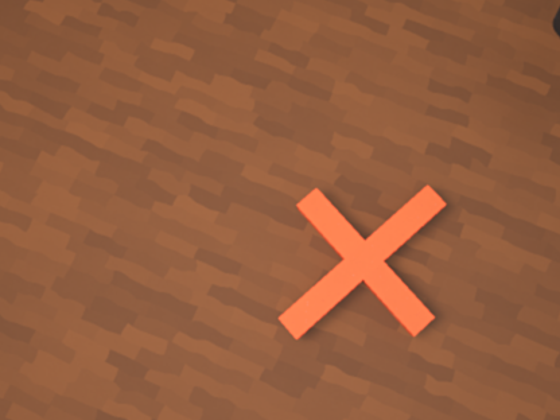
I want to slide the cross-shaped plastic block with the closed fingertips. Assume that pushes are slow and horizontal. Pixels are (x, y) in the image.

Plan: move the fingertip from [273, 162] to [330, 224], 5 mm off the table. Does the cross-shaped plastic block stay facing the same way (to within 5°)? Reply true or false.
true
